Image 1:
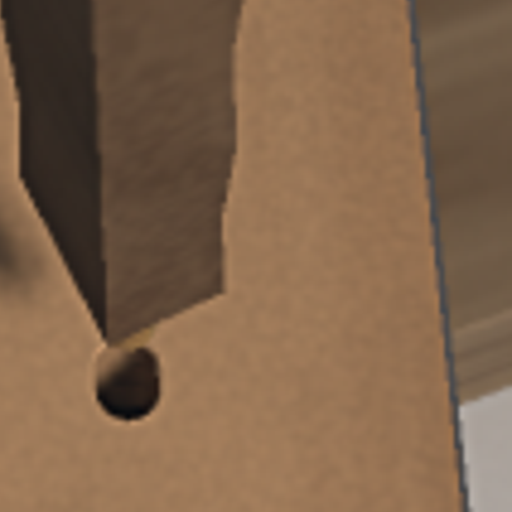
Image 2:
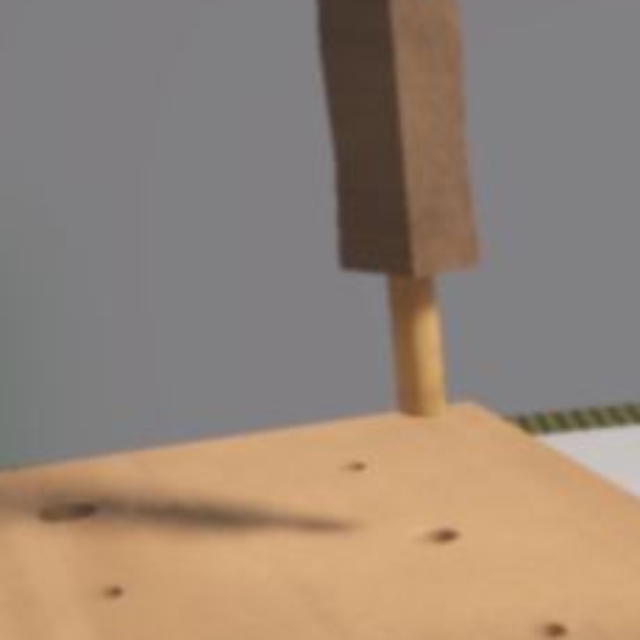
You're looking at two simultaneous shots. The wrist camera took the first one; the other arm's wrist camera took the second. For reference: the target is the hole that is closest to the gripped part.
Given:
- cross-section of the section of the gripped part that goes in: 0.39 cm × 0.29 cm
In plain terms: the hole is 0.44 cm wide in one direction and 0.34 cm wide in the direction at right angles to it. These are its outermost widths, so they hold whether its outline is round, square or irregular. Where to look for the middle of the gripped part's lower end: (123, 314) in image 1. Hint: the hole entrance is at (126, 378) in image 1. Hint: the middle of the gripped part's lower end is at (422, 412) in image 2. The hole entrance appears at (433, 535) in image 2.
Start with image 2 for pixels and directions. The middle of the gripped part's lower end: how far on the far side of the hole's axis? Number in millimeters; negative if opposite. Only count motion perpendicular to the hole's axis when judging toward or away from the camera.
0.1

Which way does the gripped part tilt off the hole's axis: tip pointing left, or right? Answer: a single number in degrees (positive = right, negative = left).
0

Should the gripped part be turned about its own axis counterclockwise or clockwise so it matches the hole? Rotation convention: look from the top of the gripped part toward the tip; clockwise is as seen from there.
clockwise
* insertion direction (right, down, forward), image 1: [-0.01, 0.20, 0.98]
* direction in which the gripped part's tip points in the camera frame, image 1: [-0.01, 0.19, 0.98]
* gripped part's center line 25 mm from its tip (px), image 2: (392, 76)
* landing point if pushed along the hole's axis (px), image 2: (433, 535)
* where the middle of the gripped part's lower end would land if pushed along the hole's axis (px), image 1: (125, 376)

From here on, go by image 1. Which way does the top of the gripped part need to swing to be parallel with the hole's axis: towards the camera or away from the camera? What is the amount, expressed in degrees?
0°

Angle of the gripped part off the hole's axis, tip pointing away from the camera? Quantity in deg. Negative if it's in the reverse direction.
0
